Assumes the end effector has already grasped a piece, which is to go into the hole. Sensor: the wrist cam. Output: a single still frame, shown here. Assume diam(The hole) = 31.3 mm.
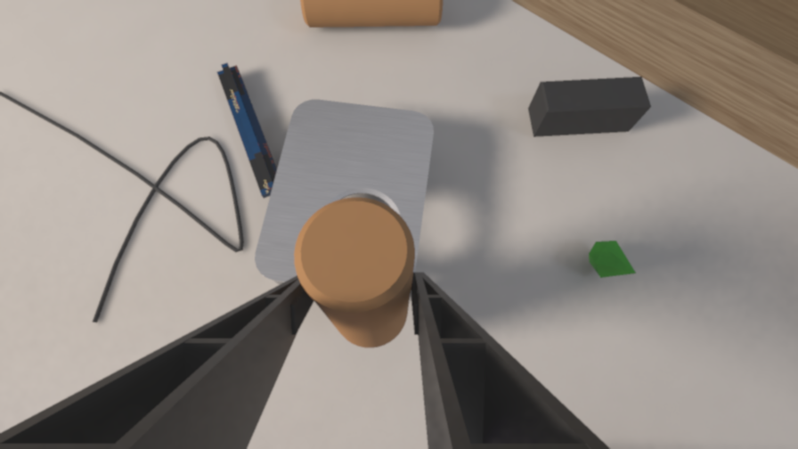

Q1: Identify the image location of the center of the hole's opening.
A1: (360, 225)
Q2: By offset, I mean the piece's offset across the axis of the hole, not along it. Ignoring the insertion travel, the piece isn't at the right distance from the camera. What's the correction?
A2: Move it farther from the camera.
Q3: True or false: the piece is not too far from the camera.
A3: True
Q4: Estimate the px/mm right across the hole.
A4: 2.4
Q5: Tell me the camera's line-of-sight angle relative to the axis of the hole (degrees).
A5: 21°
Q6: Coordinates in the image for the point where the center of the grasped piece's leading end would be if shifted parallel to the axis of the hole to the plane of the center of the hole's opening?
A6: (370, 310)
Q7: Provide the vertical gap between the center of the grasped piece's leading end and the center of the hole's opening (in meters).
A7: 0.0005 m
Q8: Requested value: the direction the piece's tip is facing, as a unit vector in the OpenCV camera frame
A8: [0.00, 0.38, 0.93]
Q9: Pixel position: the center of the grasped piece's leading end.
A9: (370, 310)
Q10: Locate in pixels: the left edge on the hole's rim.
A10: (324, 234)
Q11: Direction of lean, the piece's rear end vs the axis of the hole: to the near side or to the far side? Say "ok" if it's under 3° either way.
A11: ok
